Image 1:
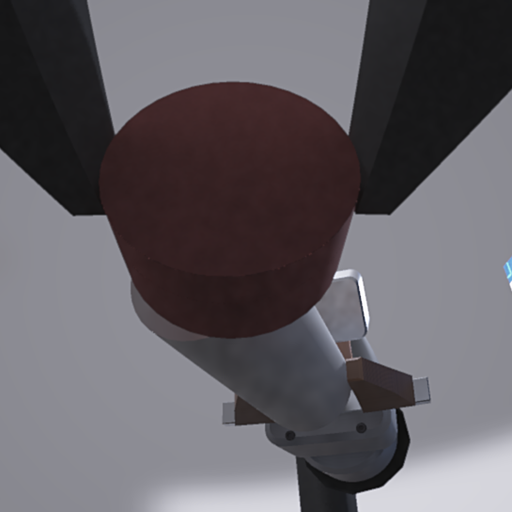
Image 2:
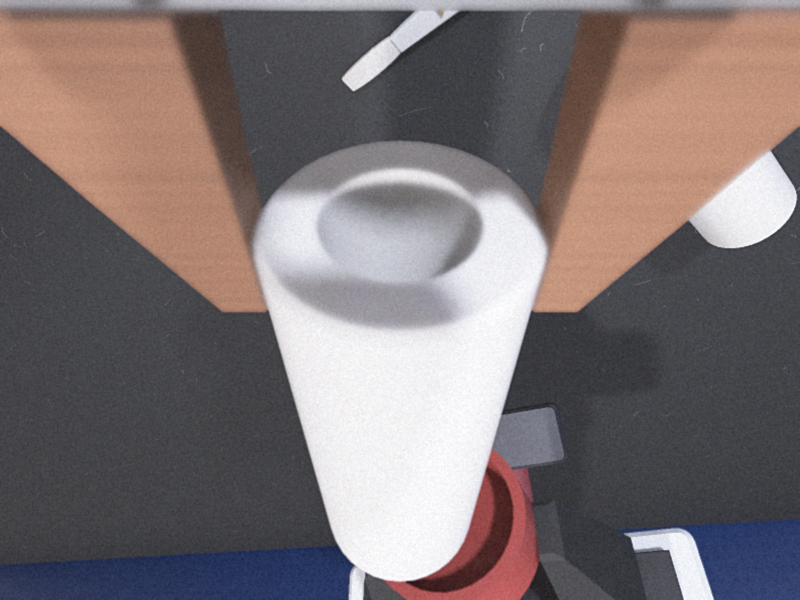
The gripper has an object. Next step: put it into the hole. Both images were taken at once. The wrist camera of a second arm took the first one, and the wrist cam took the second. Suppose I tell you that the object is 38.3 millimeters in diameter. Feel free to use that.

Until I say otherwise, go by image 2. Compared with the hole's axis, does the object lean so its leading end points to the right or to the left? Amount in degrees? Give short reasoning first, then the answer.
Leading end at (400, 503)
50 mm back along its center line: (400, 413)
If it were straight, that would be at (315, 421)
The difference has a component of 79.2 px to the right
At about 4.56 px/mm, that's 79.2 / 4.56 = 17.4 mm
Its rear end leans asin(17.4 / 50) = 20° that way, so its leading end points to the left
Answer: left, 20°

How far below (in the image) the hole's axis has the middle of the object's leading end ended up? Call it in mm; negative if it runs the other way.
+0.1
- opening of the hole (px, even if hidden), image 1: (232, 238)
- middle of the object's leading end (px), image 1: (198, 265)
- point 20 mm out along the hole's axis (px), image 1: (234, 283)
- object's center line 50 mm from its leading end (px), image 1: (266, 342)
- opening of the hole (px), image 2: (442, 513)
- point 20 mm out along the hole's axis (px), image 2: (419, 488)
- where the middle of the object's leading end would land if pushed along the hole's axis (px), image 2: (414, 517)
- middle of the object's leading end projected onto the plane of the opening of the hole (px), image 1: (194, 237)
